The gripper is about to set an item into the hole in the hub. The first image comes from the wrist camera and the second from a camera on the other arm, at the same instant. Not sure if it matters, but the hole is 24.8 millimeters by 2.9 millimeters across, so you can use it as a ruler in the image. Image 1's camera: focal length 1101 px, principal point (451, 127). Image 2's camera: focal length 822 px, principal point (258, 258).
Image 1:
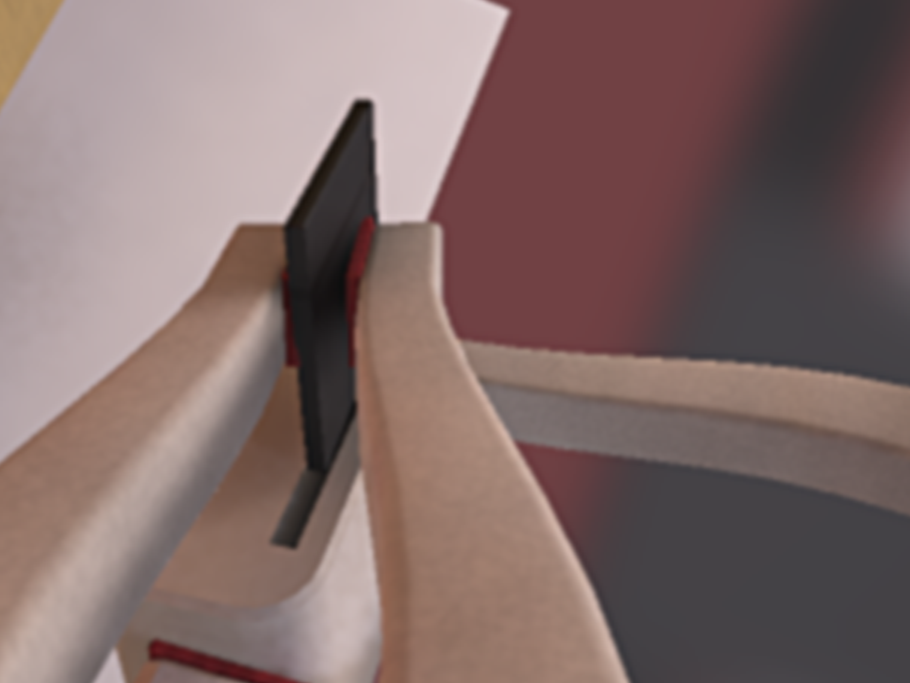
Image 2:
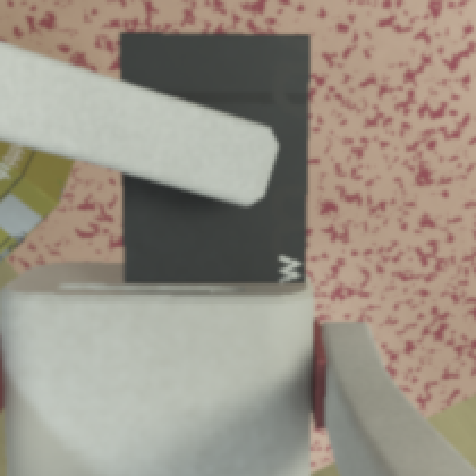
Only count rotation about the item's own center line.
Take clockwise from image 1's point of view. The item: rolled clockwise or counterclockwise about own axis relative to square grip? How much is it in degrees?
Clockwise, 11°
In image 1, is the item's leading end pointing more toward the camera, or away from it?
Away
